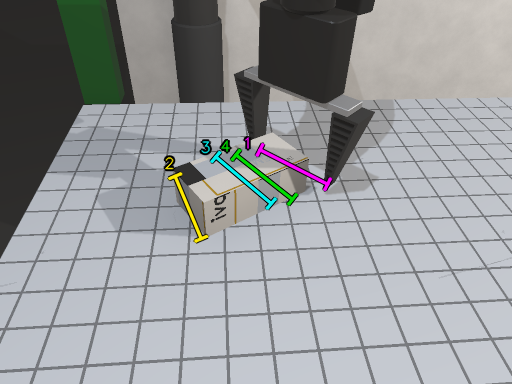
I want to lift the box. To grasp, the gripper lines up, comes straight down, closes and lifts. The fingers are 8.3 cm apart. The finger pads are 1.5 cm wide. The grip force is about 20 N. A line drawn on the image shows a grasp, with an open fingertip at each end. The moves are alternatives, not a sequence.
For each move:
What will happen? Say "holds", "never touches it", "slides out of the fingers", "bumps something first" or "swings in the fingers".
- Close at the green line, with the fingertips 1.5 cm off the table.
holds
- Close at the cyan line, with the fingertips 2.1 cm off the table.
holds
